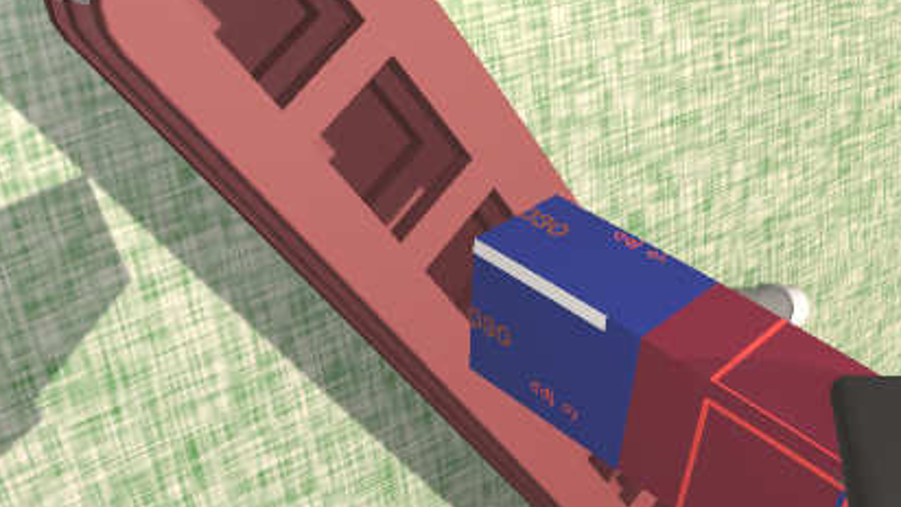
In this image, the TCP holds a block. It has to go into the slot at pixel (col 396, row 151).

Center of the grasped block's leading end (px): [511, 281]
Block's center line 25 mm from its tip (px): [651, 367]
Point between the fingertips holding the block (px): [853, 463]
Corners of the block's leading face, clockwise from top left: [473, 237], [555, 193], [544, 319], [468, 367]
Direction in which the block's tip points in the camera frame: [-0.65, -0.48, 0.58]
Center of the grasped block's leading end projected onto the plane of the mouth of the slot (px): [346, 208]

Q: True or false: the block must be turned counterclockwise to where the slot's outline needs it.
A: True

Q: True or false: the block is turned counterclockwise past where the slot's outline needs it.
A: False

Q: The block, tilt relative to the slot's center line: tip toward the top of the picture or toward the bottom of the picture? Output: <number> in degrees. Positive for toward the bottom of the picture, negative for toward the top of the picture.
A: -7

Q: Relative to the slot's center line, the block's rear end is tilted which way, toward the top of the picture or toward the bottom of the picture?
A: Down

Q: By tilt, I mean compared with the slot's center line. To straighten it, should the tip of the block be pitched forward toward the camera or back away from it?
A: The tip should be pitched back away from the camera.

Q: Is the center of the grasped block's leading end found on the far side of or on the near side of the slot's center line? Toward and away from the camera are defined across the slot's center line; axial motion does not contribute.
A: Near side

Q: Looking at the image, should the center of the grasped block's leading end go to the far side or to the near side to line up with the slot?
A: Far side
